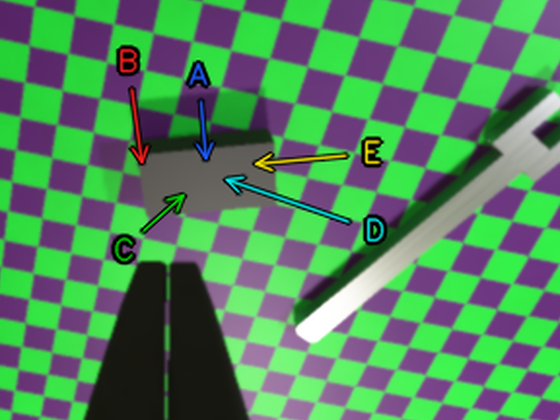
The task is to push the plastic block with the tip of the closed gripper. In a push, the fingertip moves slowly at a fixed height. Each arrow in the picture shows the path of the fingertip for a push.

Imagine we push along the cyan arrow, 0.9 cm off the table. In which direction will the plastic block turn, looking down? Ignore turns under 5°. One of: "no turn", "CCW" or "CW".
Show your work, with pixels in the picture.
The push goes from [348, 221] to [226, 179].
In the picture, it goes mostly left.
The center of mass is at [207, 172].
The push's line passes through the center of mass.
Pushing left, through the center of mass, slides it with almost no turn.
Answer: no turn
